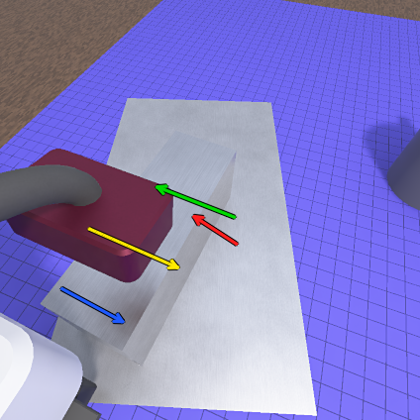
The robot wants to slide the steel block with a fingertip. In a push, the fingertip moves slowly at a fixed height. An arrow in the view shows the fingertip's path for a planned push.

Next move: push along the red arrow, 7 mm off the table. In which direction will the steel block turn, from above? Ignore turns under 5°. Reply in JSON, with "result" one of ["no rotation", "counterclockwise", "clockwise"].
{"result": "counterclockwise"}
